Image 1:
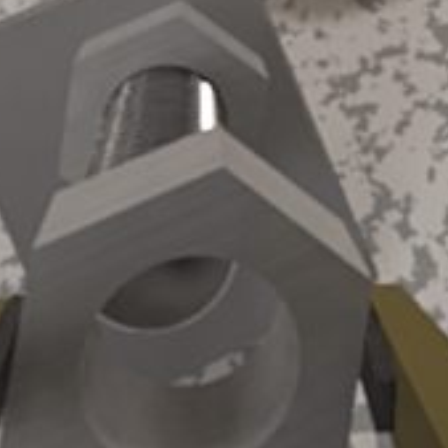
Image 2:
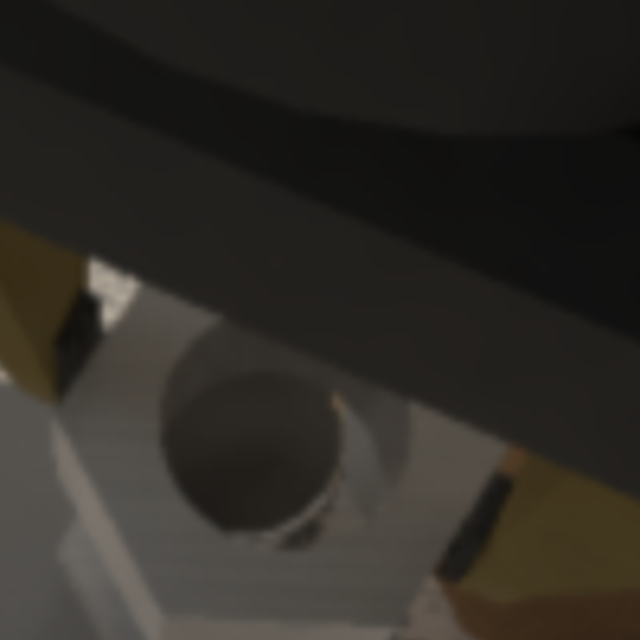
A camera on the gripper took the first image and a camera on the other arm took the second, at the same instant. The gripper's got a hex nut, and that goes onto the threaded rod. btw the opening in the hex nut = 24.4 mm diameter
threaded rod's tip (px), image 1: (154, 250)
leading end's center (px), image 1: (189, 291)
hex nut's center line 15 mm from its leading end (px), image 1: (190, 344)
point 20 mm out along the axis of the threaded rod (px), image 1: (148, 321)
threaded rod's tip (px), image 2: (241, 435)
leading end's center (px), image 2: (267, 482)
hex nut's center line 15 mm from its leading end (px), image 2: (280, 441)
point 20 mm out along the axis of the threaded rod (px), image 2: (251, 382)
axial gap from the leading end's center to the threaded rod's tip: 0.3 cm
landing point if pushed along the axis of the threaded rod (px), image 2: (265, 490)
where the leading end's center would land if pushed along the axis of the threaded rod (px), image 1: (189, 280)
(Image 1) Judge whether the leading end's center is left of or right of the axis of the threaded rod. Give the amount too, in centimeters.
0.5 cm right
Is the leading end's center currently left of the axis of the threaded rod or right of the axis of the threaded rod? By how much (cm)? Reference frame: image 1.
0.5 cm right
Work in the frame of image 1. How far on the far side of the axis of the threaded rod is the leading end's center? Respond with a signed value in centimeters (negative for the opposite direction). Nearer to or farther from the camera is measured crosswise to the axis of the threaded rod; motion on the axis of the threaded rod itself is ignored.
0.4
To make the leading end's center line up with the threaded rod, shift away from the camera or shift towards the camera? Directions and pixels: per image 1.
towards
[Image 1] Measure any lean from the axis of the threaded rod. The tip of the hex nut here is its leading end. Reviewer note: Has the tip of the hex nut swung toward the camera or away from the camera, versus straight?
The tip has swung 3° away from the camera.
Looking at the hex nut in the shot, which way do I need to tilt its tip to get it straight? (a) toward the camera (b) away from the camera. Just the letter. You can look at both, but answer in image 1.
a
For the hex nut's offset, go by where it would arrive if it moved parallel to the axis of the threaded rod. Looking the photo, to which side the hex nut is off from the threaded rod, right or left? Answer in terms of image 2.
Right
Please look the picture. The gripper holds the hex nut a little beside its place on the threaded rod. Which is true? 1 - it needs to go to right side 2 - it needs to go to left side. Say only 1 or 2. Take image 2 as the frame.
2
